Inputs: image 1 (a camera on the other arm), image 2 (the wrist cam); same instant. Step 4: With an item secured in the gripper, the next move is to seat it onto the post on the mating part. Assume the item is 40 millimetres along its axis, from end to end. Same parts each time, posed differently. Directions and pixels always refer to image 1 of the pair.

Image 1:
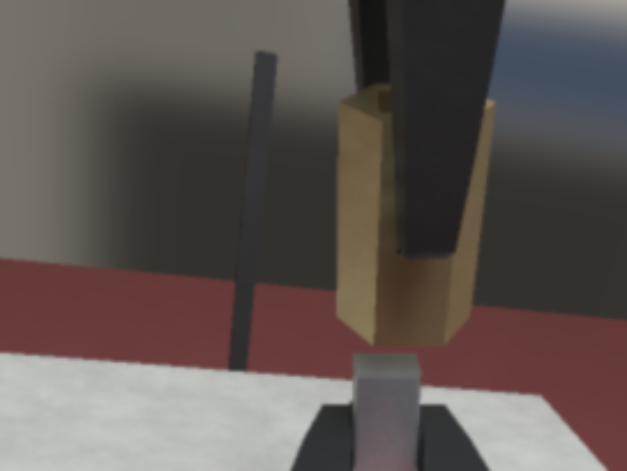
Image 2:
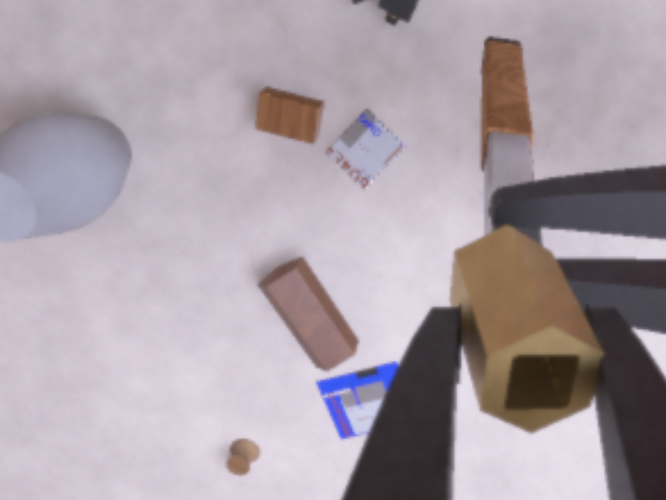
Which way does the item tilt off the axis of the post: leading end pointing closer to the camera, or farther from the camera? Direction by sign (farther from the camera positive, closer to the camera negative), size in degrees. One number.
10
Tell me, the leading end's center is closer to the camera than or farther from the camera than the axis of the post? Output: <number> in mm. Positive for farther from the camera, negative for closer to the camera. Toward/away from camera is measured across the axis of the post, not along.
4
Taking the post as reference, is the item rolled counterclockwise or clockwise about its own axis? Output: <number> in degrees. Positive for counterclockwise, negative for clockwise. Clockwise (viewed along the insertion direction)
1
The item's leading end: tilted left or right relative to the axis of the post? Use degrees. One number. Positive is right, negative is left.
-1
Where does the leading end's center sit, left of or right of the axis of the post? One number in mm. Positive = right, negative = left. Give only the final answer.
3
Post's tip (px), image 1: (386,364)
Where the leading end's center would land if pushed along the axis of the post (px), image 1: (402,357)
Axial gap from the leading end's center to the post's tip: 8 mm

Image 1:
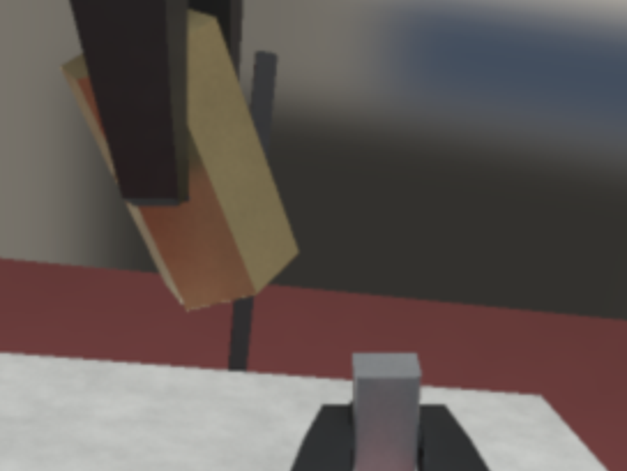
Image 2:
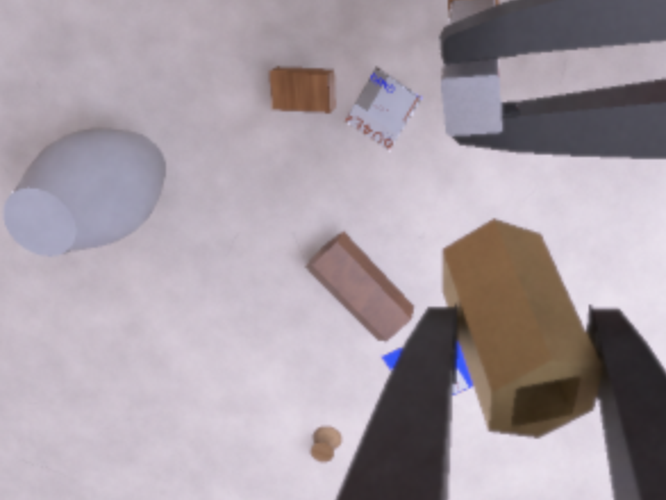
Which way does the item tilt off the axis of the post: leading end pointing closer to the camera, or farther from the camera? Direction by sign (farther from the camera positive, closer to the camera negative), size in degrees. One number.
14
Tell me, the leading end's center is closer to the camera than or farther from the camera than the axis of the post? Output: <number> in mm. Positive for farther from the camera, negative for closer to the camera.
-1
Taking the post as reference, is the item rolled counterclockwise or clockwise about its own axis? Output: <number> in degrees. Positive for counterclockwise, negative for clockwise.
-5
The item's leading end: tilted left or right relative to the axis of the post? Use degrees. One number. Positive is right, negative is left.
17
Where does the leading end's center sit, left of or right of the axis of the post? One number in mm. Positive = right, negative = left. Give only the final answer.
-29
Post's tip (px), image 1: (386,364)
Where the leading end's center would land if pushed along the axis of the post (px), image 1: (237,368)
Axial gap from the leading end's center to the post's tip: 19 mm

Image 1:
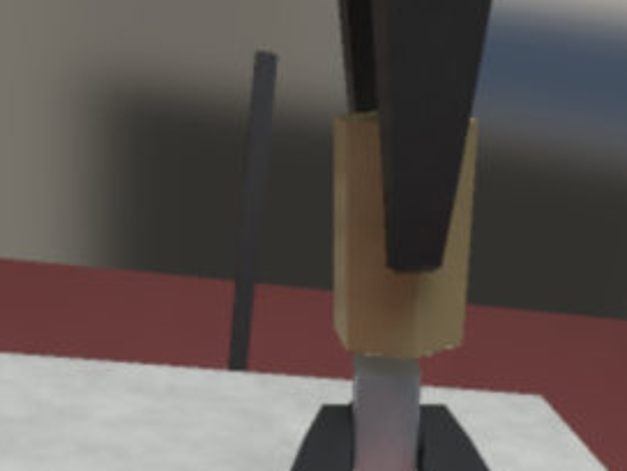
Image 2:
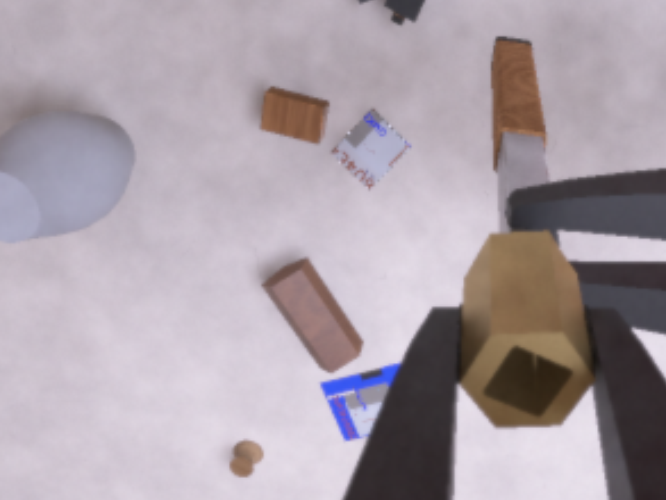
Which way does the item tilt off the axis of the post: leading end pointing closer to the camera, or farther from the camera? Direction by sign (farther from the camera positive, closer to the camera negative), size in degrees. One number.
0
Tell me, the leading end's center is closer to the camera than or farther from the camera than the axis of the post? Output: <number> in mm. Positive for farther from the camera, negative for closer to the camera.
3
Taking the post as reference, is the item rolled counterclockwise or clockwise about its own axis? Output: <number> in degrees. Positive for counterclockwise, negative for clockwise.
-20
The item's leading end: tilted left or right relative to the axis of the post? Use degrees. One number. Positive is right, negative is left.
0
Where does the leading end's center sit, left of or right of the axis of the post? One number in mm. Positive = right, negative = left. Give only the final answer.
2
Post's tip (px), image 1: (386,364)
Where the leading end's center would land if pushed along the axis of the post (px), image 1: (396,358)
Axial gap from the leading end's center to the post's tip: 4 mm
